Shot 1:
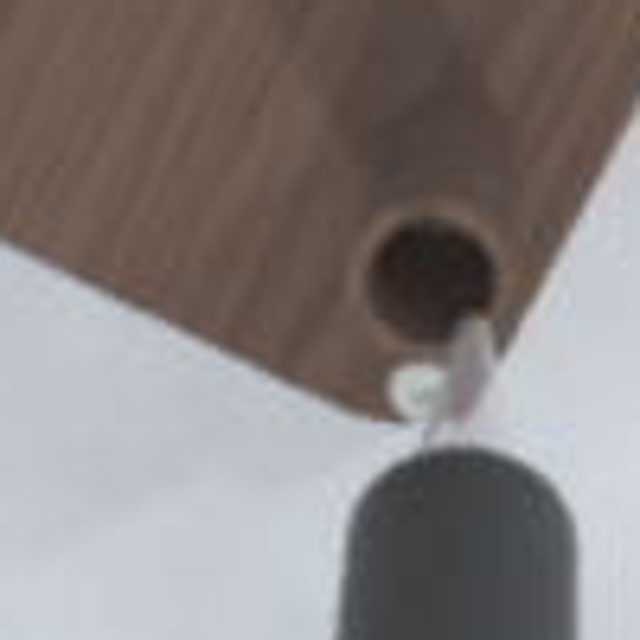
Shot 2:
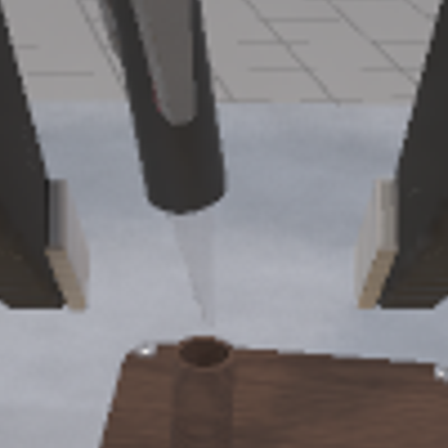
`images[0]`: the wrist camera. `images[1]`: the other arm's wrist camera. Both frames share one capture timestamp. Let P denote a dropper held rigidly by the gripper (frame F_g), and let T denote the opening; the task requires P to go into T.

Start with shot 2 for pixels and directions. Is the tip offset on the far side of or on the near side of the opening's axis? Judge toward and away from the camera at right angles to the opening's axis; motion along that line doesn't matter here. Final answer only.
Near side
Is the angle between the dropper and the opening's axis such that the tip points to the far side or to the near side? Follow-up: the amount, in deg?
4 deg to the far side
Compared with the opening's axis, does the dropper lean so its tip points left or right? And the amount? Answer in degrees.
9 deg right
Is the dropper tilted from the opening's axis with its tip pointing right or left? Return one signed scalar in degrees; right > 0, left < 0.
9
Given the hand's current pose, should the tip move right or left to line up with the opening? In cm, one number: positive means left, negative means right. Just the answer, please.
0.09
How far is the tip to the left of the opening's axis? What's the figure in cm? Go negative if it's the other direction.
-0.09
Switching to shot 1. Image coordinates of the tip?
[474, 327]
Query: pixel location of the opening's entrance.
[431, 282]
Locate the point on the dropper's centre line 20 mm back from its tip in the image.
[466, 458]
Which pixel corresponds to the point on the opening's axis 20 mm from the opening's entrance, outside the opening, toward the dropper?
[419, 362]
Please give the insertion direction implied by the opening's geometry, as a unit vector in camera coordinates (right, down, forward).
[0.00, -0.41, 0.91]
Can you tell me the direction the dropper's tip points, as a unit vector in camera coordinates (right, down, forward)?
[0.00, -0.56, 0.83]
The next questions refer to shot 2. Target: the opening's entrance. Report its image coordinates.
[203, 353]
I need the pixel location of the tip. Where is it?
[209, 323]
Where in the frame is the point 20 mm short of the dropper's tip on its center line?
[195, 242]
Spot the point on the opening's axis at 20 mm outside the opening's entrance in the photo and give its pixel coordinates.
[205, 272]
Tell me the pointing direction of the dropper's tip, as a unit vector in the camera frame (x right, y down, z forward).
[0.13, 0.74, 0.66]
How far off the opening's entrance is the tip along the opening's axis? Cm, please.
1.00 cm
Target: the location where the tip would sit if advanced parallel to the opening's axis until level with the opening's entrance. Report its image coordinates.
[207, 363]
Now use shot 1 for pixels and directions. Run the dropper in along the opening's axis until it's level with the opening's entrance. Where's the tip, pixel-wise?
[478, 289]
